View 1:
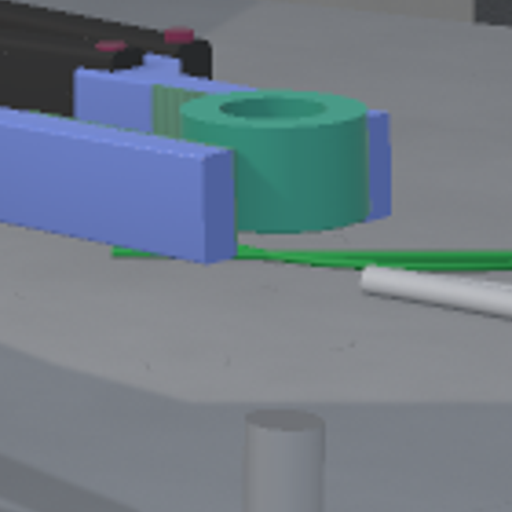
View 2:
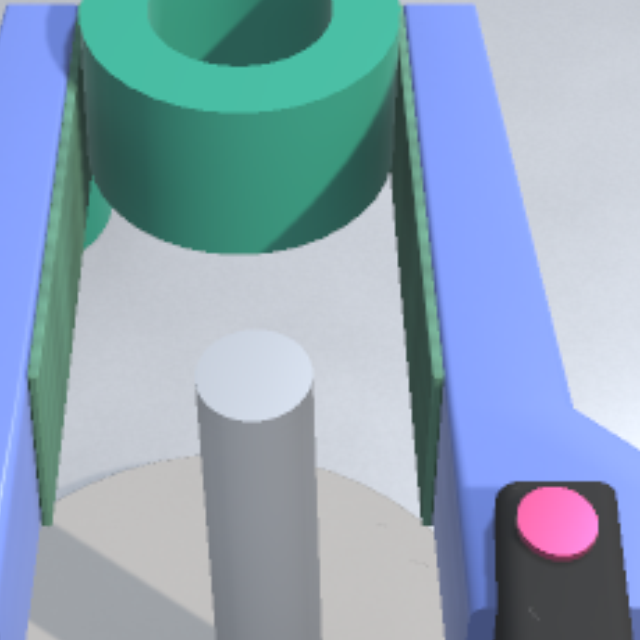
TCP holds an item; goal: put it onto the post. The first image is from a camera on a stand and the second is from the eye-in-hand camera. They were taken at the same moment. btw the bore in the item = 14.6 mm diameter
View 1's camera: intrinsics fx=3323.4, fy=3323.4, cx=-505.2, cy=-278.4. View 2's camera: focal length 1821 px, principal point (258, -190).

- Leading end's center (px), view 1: (276, 212)
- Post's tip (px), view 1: (284, 419)
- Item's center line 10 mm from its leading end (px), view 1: (274, 140)
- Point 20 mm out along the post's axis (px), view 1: (286, 276)
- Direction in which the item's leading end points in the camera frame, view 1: [0.05, 1.00, 0.08]
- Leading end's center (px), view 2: (240, 146)
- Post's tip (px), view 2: (253, 374)
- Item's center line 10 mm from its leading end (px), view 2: (240, 51)
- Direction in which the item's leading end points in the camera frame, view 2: [0.00, 0.85, 0.52]
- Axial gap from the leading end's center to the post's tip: 28.6 mm
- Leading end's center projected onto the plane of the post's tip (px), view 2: (254, 389)
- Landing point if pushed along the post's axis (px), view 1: (273, 417)

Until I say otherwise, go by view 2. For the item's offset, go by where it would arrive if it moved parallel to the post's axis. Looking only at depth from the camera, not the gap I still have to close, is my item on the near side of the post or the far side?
It's on the near side.

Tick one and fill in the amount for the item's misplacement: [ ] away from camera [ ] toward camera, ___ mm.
Toward camera, 1.8 mm

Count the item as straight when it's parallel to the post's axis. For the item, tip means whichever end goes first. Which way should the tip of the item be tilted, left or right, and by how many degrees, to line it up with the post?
Right, 2 degrees

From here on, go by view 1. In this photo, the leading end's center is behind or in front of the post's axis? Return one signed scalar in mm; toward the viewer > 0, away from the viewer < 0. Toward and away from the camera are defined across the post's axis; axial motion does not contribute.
-1.1

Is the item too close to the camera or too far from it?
Too far
